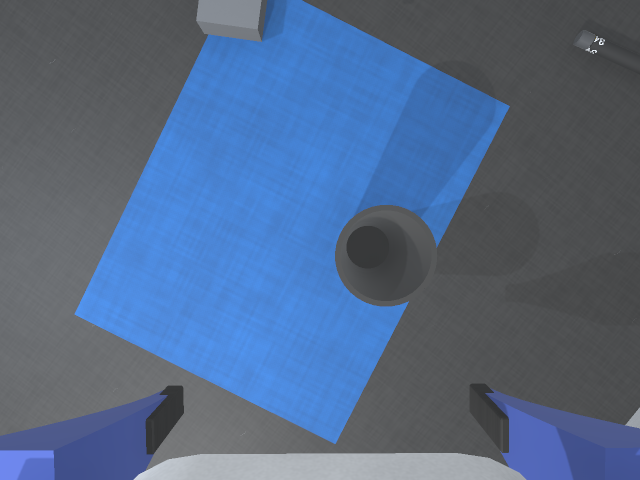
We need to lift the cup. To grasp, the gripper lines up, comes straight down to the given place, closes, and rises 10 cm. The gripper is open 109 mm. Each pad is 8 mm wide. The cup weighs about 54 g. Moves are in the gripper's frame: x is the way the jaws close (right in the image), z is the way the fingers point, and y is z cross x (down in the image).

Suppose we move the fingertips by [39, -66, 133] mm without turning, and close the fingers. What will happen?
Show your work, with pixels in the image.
Open fingertips: [301, 225] and [451, 224]
Their height above the table: 56 mm
Way in: clear.
The fingers overlap it by 42 mm from their tips.
Width at the pads: 56 mm
Once gripped, the pads press on it about 10° from head-on.
Weight: about 54 g
Center of mass: [374, 250], 20 mm horizontally from the middle of where it's gripped
The pads can hold that.
Answer: It's held firmly, and lifts cleanly.

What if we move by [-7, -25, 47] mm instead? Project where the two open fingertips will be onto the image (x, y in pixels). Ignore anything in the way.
[203, 308] and [419, 307]

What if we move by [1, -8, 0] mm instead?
[187, 379] and [473, 378]

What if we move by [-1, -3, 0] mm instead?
[180, 392] and [465, 390]
